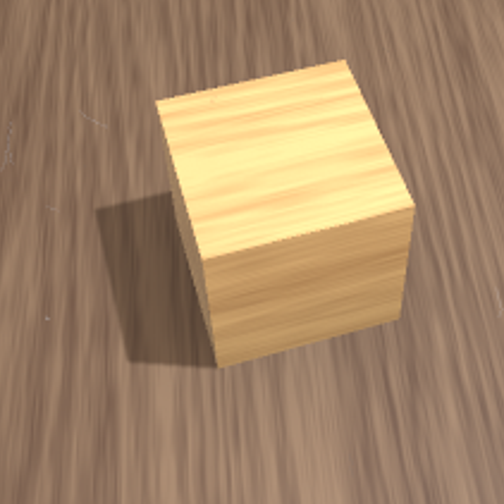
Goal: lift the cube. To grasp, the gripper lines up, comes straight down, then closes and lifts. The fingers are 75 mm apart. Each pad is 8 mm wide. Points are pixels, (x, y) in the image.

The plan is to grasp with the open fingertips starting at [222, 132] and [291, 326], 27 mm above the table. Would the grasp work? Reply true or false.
true
